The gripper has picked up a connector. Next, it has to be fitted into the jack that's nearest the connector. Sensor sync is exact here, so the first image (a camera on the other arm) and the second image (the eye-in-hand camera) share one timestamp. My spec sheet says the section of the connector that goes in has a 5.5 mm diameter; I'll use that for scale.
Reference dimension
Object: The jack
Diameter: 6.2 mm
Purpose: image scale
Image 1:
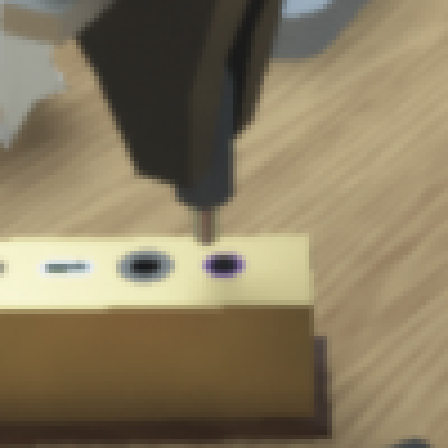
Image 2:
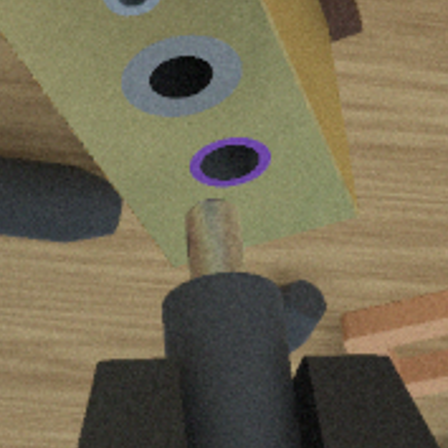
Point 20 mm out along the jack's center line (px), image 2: (248, 327)
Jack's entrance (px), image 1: (223, 265)
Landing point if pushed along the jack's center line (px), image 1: (208, 270)
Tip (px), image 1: (206, 240)
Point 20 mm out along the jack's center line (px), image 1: (220, 179)
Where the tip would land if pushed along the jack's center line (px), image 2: (205, 152)
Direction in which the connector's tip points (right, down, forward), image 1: [-0.02, 0.79, 0.61]
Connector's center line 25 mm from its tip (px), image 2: (234, 433)
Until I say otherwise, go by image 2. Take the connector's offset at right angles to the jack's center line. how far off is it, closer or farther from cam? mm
closer, 2.5 mm
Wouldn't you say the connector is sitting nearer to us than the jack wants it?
Yes
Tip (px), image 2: (211, 209)
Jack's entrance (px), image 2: (229, 162)
